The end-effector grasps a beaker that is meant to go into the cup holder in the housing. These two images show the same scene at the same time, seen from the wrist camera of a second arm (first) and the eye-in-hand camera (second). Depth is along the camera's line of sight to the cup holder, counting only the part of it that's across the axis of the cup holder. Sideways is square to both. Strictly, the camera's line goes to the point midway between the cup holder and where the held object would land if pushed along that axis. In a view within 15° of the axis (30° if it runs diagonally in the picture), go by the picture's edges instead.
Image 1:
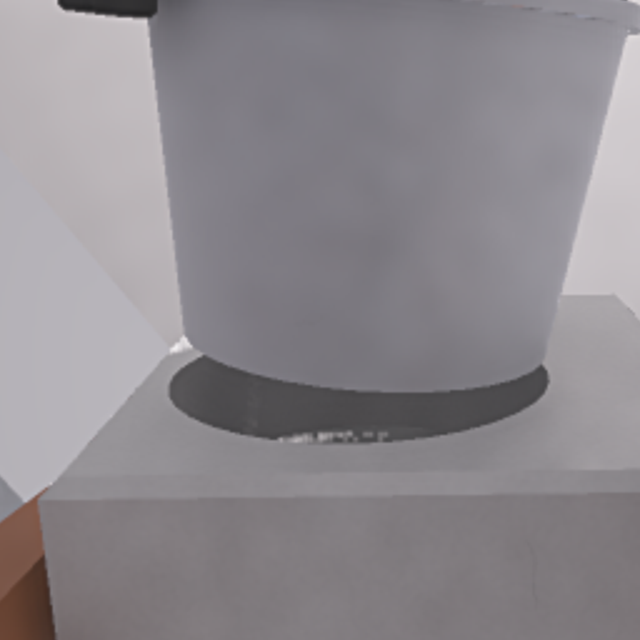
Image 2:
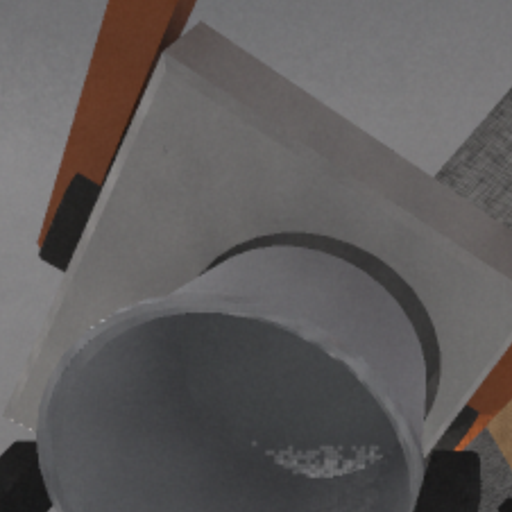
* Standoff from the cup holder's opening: 5.0 mm
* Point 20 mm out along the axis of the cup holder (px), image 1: [356, 201]
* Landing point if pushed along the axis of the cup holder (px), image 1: [368, 374]
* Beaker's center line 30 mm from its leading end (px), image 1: [386, 60]
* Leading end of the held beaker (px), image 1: [367, 333]
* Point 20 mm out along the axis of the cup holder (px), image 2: [288, 421]
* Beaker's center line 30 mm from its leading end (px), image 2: [247, 462]
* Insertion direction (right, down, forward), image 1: [0.01, 0.96, 0.29]
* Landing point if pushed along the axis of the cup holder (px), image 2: [306, 356]
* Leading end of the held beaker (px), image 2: [301, 370]
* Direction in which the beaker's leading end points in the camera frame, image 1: [-0.09, 0.96, 0.28]
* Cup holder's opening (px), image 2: [310, 360]
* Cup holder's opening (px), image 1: [361, 373]
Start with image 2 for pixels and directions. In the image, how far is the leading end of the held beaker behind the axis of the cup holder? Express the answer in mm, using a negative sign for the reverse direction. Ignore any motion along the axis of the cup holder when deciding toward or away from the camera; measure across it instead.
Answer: -0.4
